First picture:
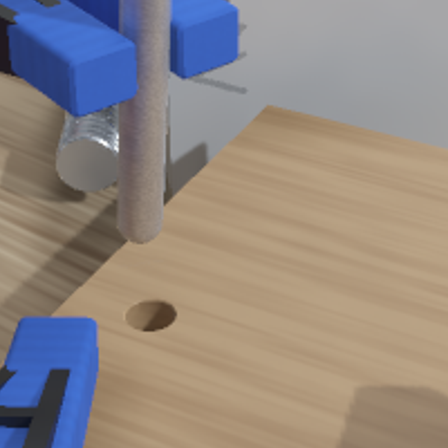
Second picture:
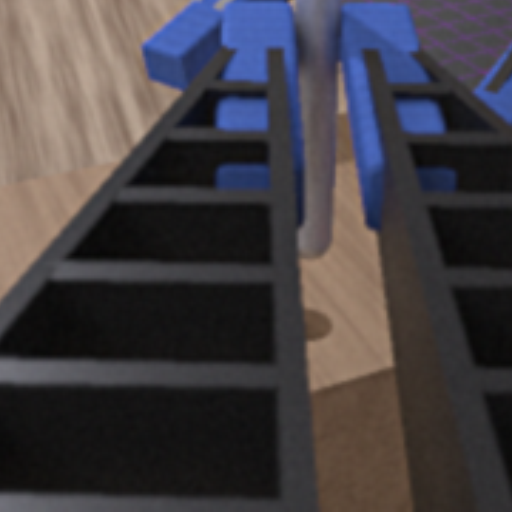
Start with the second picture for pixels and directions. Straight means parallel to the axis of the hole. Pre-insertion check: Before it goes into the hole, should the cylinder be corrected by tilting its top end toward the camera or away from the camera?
Its top end should be tilted 8° toward the camera.
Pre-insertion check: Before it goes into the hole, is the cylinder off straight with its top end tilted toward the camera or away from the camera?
Its top end is tilted 8° away from the camera.
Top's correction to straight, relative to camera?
8° toward the camera.
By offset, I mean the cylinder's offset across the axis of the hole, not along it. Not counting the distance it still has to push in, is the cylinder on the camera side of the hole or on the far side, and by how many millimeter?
On the camera side, 1.9 mm.
